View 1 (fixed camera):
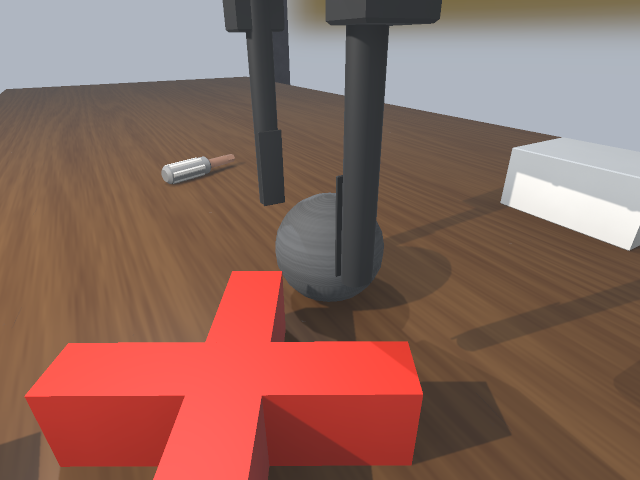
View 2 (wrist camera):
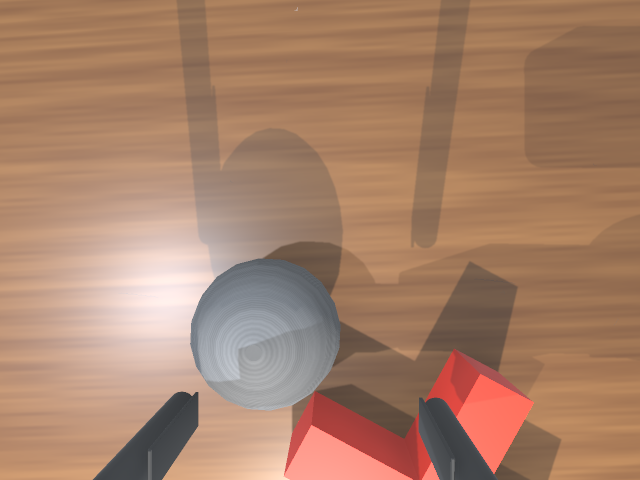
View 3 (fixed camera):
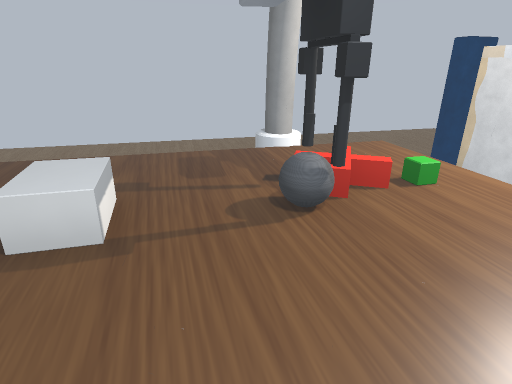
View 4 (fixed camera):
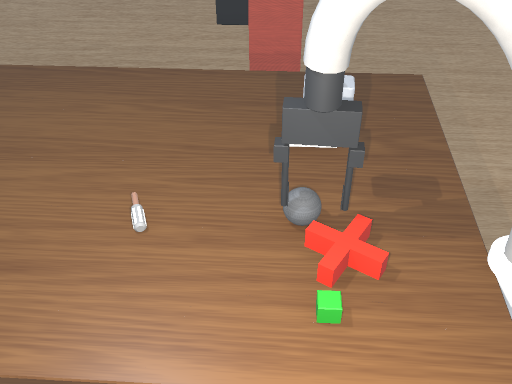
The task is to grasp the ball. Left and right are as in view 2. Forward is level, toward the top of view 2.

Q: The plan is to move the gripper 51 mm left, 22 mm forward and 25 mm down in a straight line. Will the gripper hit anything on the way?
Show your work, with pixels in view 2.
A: Path of the gripper's tip: [307, 411] to [186, 331]
Height above the table: 51 mm to 27 mm
After 34 mm, a finger hits the ball at [336, 350].
Answer: Yes.
